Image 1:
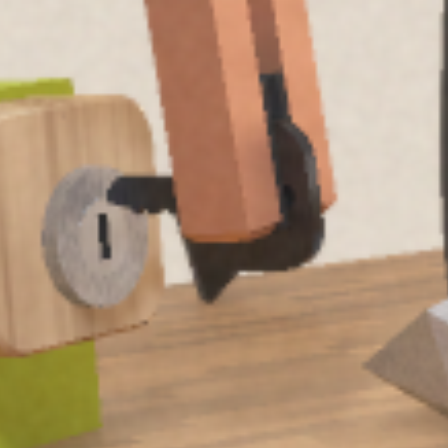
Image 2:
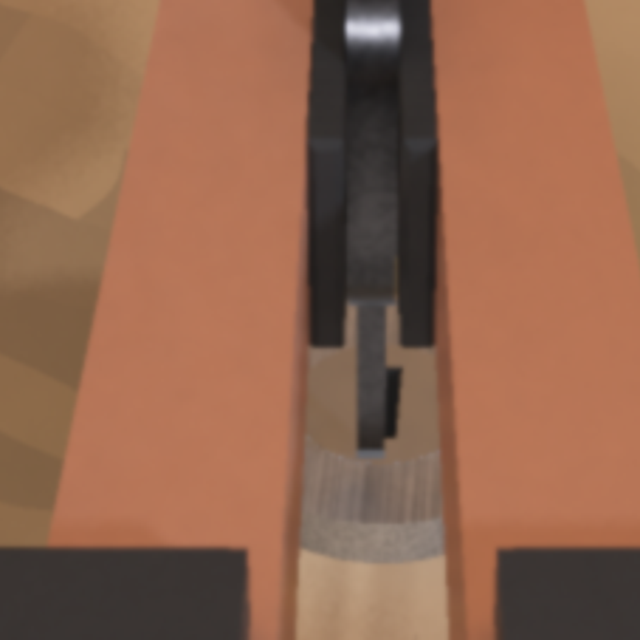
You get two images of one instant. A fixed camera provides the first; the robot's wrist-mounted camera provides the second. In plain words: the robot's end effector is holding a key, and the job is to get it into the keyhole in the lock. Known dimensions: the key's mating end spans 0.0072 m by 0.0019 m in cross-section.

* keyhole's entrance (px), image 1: [104, 236]
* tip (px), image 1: [110, 196]
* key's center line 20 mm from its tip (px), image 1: [201, 195]
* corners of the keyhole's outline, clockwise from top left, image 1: [97, 215], [107, 213], [110, 258], [100, 260]
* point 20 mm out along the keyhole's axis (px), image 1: [194, 236]
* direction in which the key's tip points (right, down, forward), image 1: [-0.86, 0.03, 0.52]
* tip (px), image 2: [370, 447]
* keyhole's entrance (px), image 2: [381, 402]
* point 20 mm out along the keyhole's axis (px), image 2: [383, 174]
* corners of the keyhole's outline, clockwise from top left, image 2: [367, 366], [402, 367], [396, 440], [359, 438]
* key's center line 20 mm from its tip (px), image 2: [371, 209]
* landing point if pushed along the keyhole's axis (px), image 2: [370, 469]
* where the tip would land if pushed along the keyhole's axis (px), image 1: [101, 196]
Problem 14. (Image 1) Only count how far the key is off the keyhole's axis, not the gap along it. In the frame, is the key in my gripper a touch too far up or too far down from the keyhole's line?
up
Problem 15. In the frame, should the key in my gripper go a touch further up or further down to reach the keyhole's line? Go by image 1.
down
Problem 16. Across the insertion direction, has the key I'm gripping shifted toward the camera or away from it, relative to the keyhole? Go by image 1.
It has shifted toward the camera.
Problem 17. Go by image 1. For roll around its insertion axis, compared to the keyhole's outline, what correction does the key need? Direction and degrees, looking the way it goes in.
Clockwise 4°
